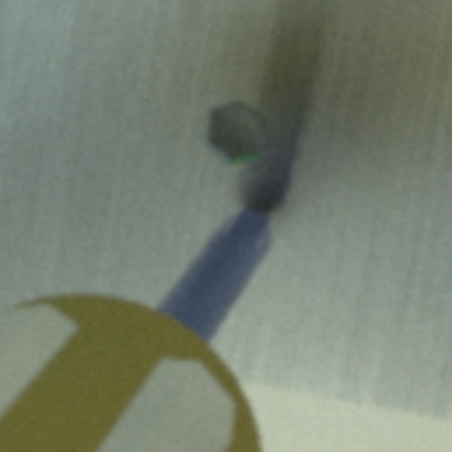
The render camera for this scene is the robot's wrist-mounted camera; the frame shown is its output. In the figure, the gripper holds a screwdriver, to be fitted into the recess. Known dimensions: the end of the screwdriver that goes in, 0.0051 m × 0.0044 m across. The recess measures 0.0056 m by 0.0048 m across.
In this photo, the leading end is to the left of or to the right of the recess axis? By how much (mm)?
1.7 mm right

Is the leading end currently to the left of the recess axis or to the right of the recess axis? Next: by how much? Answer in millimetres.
1.7 mm right

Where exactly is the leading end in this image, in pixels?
(247, 232)

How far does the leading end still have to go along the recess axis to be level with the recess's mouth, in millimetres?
Hard to tell when looking along the axis: roughly 0 to 10 mm. A look from the side would help.

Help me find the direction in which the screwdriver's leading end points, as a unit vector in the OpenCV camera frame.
[-0.01, -0.17, 0.99]

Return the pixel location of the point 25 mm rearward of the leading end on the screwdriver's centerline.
(198, 303)

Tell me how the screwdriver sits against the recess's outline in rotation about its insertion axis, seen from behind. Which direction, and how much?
Counterclockwise, 12 degrees

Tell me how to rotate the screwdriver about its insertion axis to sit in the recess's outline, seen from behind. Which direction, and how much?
Clockwise, 12 degrees

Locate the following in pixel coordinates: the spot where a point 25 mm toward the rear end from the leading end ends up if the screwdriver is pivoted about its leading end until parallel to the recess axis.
(200, 303)

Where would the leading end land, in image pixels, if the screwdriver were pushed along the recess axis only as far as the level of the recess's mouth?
(254, 222)

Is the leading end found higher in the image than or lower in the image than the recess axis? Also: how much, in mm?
8.8 mm lower

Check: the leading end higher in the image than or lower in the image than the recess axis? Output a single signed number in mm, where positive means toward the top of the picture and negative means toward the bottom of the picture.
-8.8

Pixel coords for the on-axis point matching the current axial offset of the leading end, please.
(226, 141)

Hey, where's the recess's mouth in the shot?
(233, 133)

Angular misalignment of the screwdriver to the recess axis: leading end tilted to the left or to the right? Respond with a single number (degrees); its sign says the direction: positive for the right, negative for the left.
0

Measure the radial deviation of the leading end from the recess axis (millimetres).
9.0
